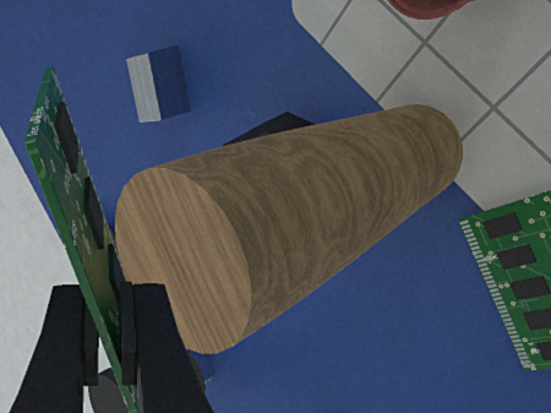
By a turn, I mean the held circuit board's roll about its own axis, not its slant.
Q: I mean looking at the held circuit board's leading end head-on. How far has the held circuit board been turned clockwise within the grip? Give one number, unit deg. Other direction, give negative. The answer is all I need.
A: 16.4
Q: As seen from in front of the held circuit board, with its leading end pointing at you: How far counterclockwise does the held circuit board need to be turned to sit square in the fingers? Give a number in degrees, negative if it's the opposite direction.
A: 16.4
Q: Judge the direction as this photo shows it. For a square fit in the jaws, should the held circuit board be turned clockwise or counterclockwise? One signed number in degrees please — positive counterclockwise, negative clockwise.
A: -16.4
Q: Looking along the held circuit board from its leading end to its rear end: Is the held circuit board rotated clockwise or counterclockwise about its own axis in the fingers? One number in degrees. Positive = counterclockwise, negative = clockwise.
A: -16.4
